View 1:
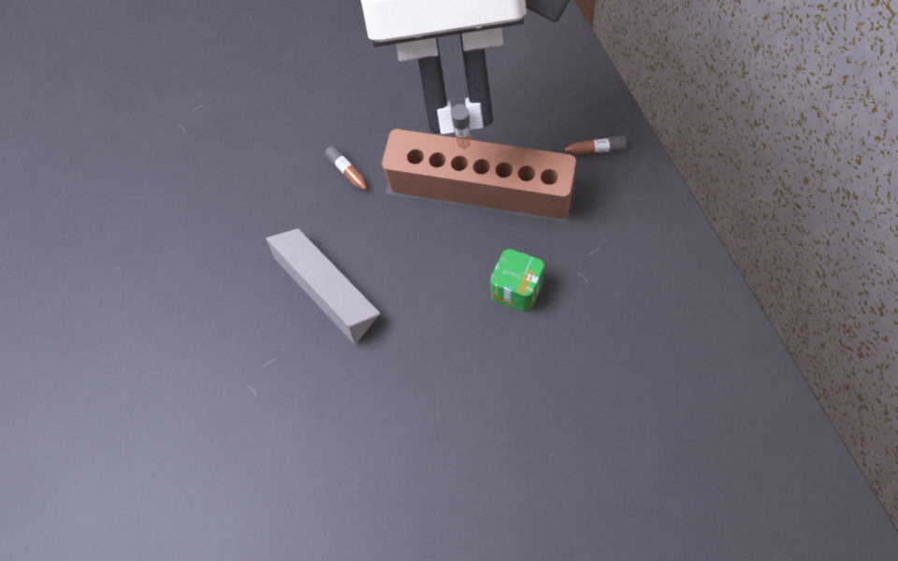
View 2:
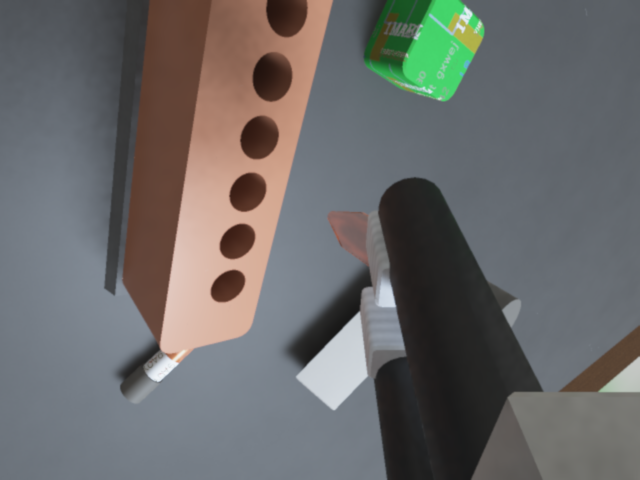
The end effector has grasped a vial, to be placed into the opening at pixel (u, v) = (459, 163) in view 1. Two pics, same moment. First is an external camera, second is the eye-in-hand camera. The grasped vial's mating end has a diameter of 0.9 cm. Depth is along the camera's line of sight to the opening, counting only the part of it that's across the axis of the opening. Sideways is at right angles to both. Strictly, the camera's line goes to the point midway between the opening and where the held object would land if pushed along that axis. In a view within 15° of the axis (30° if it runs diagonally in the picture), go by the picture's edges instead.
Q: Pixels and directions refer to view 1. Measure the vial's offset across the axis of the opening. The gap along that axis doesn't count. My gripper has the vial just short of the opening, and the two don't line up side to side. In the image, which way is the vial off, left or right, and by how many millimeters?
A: Right, 4.9 mm
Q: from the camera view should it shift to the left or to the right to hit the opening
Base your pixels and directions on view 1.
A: to the left
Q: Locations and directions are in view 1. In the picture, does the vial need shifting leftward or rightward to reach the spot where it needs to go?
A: It needs shifting leftward.
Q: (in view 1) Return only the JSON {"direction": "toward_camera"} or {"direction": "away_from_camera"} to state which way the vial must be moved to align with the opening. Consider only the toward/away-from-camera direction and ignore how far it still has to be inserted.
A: {"direction": "away_from_camera"}
